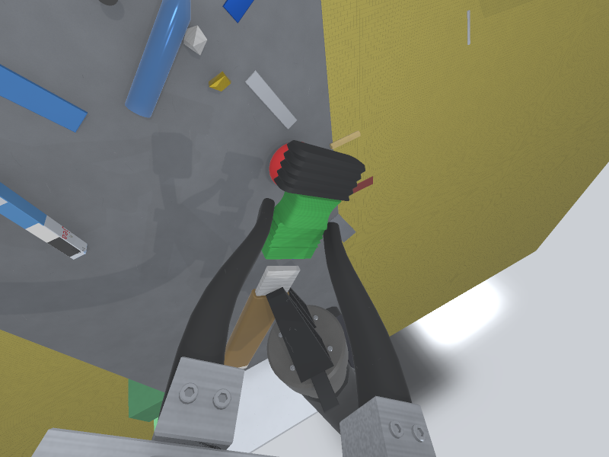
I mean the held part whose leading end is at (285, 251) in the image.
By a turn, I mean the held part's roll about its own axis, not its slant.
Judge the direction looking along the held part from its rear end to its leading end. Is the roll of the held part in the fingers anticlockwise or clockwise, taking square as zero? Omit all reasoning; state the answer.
Anticlockwise

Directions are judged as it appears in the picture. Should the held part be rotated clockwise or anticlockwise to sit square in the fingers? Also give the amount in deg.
Clockwise, 25°

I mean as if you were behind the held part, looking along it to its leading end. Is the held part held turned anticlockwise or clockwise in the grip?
Anticlockwise

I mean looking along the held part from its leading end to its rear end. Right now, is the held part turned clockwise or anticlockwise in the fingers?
Clockwise
